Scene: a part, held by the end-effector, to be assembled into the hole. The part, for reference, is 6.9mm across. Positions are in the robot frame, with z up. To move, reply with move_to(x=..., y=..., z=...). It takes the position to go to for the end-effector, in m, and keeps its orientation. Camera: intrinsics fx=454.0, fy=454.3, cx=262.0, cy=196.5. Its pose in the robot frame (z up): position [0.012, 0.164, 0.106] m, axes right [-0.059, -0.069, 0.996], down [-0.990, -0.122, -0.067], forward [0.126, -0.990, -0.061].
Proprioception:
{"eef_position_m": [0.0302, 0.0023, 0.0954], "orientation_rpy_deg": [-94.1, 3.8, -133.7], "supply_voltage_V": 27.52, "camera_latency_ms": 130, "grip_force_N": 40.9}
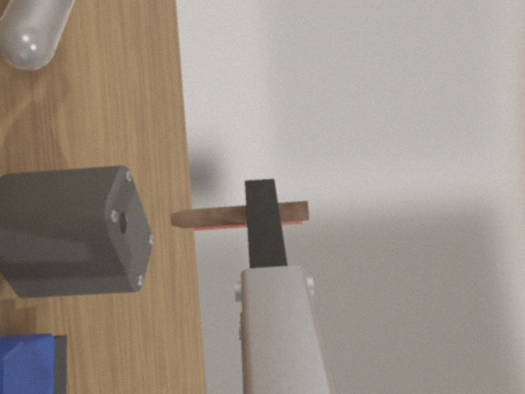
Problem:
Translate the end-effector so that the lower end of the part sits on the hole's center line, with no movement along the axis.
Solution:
move_to(x=0.0300, y=0.0032, z=0.0954)

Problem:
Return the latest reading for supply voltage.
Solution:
27.52 V
